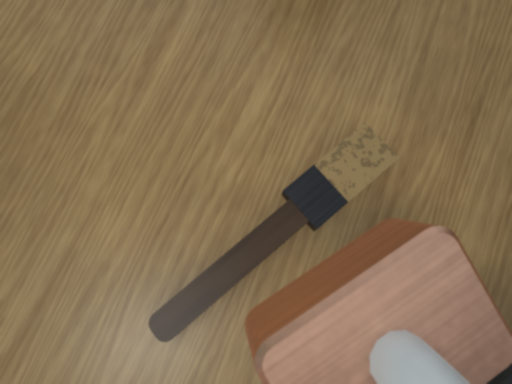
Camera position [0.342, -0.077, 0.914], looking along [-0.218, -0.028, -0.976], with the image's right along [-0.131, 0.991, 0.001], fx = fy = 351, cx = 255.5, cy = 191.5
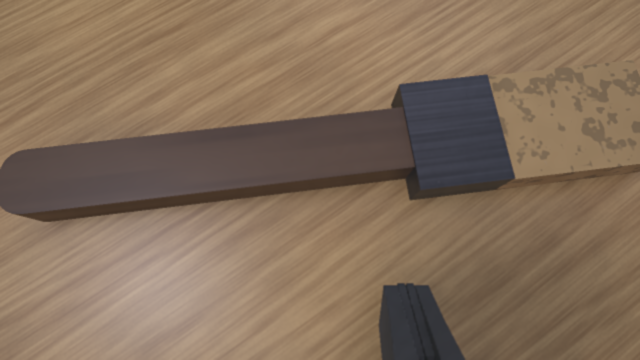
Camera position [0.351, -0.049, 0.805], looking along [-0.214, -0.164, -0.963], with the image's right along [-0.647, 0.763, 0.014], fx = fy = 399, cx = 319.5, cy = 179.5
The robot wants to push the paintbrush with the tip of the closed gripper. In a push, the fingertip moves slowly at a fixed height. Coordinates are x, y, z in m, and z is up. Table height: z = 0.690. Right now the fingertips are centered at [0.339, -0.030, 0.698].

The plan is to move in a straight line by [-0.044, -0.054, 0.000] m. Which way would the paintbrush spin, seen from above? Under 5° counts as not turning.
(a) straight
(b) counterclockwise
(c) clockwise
c

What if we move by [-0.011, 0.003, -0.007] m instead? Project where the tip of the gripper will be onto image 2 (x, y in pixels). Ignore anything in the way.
[427, 277]
